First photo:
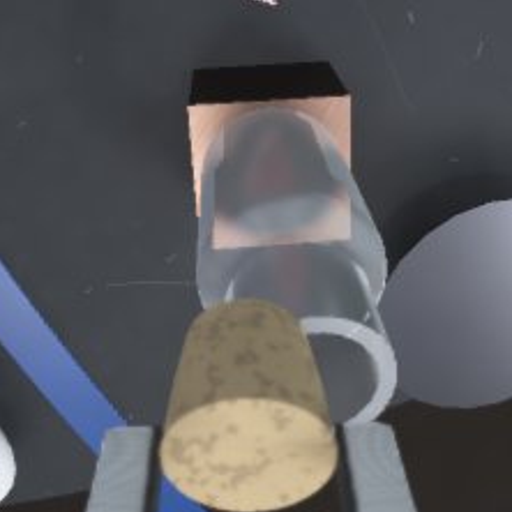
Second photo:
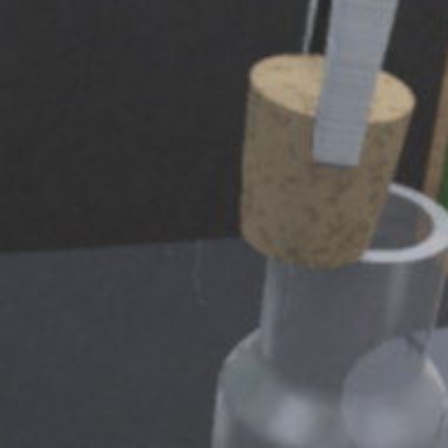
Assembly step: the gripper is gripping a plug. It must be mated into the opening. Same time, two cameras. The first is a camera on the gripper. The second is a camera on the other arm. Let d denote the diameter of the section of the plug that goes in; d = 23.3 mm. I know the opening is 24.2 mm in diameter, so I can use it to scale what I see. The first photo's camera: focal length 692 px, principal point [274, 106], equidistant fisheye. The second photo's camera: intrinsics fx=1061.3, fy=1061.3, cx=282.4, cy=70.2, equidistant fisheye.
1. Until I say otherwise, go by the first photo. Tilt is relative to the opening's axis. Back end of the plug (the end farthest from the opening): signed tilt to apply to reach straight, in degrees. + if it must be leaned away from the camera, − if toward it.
-1.8°

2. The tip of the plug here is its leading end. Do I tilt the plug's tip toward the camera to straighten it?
No.

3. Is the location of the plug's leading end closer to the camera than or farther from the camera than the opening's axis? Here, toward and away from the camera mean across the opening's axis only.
Closer

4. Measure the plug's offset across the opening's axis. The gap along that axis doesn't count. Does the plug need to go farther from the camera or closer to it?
Farther from the camera, by 12 mm.

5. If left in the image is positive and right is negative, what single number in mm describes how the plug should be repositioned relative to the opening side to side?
-11 mm

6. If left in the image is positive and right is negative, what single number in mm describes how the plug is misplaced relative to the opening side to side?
+11 mm
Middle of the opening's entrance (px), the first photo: [313, 385]
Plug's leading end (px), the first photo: [246, 347]
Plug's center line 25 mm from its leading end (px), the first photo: [248, 457]
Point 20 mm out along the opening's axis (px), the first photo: [328, 464]
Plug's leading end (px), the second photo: [305, 233]
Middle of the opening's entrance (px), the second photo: [365, 216]
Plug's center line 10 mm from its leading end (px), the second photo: [315, 178]
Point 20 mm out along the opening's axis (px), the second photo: [382, 108]
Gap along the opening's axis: 2 mm
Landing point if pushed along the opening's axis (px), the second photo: [303, 245]
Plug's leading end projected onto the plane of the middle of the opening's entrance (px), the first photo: [245, 340]
